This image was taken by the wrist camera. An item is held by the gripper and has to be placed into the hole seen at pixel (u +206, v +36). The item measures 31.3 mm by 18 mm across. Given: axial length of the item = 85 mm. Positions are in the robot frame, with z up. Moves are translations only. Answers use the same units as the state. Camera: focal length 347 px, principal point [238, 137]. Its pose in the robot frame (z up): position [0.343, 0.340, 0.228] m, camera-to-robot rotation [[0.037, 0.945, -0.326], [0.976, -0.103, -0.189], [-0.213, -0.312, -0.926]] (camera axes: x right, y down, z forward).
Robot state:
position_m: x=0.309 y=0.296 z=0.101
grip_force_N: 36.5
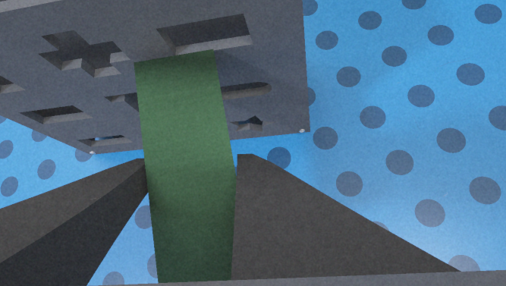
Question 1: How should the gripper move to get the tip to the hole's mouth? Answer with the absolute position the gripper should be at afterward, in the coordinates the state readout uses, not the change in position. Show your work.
Now at x=0.309 y=0.296 z=0.101
Move by x=-0.003 y=0.016 z=0.012
x: 0.309 - 0.003 = 0.306
y: 0.296 + 0.016 = 0.312
z: 0.101 + 0.012 = 0.113
Answer: x=0.306 y=0.312 z=0.113
